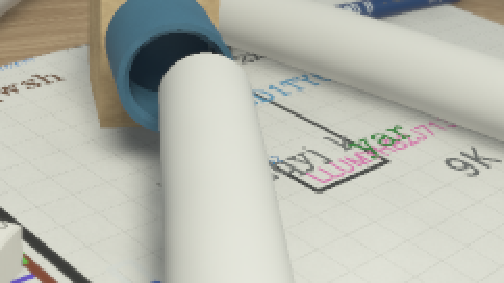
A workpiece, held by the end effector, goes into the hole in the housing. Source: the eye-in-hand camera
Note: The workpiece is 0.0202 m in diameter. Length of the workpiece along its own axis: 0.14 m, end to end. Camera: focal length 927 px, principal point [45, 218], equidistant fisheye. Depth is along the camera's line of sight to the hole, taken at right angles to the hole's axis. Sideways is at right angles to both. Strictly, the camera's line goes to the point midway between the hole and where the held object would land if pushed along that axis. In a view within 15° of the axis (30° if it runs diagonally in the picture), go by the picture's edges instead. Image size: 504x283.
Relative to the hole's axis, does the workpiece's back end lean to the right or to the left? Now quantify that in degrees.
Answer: left, 8.1 degrees
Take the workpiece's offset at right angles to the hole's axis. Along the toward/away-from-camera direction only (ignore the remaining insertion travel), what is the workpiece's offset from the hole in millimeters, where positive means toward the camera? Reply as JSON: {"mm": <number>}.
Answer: {"mm": -4.9}
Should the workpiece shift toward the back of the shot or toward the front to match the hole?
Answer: Toward the front
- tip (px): [205, 96]
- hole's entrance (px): [177, 79]
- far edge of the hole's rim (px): [195, 118]
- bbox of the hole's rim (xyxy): [129, 35, 223, 122]
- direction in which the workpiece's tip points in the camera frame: [0.09, -0.56, 0.82]
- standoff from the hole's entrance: 3.1 mm
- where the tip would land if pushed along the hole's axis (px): [202, 90]
